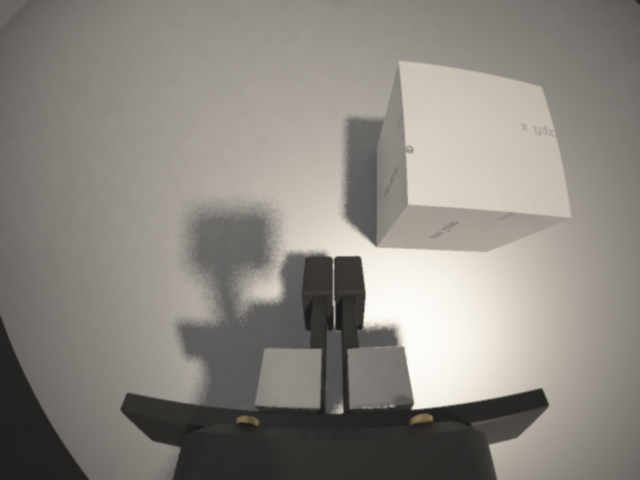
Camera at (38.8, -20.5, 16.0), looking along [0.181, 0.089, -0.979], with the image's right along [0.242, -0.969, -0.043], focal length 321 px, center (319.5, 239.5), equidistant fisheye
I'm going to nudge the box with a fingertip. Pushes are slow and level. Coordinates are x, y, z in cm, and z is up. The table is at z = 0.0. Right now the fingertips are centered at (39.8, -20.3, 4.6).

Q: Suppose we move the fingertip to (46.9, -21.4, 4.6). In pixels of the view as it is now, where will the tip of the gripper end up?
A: (398, 114)

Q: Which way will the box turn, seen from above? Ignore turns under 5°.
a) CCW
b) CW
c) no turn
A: b

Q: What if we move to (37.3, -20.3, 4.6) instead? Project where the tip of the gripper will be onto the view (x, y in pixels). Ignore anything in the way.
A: (316, 343)

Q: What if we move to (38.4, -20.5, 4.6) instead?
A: (331, 316)

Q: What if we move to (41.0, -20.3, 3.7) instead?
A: (341, 247)

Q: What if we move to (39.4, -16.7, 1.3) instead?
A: (256, 271)
